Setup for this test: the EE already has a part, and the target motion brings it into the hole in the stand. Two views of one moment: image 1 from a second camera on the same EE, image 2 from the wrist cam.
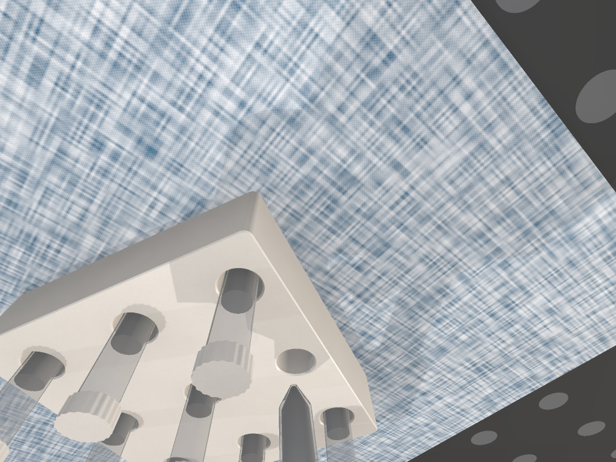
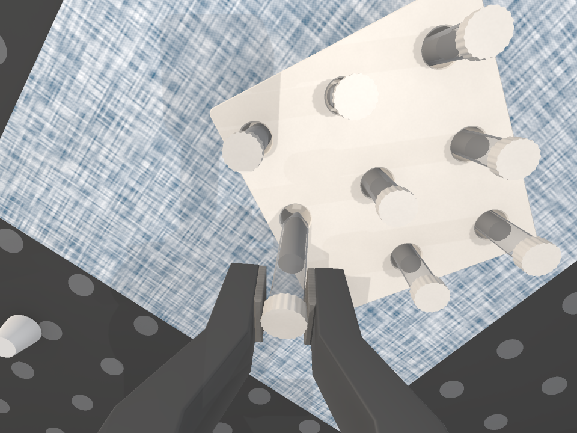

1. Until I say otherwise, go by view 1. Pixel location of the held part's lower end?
[293, 386]
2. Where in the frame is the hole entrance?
[295, 362]
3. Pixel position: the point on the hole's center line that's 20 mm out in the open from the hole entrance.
[296, 416]
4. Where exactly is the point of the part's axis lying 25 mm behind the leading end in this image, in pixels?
[298, 452]
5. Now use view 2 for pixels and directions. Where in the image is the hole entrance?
[295, 219]
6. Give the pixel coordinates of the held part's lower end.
[297, 214]
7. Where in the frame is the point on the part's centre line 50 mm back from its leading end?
[286, 304]
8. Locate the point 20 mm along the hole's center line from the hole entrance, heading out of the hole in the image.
[294, 237]
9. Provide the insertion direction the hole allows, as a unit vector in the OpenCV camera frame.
[0.04, -0.36, 0.93]
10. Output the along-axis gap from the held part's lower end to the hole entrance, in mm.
6.4 mm
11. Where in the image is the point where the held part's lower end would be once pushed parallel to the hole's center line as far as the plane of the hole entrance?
[297, 209]
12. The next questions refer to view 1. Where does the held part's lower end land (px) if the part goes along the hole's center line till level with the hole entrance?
[293, 371]
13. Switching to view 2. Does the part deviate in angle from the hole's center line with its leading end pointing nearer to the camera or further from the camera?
nearer
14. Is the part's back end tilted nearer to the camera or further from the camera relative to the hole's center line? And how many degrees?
further, 12 deg
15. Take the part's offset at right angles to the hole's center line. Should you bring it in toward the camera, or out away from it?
Out away from it
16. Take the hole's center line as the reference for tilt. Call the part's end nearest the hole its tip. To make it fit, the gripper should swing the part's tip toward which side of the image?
Left
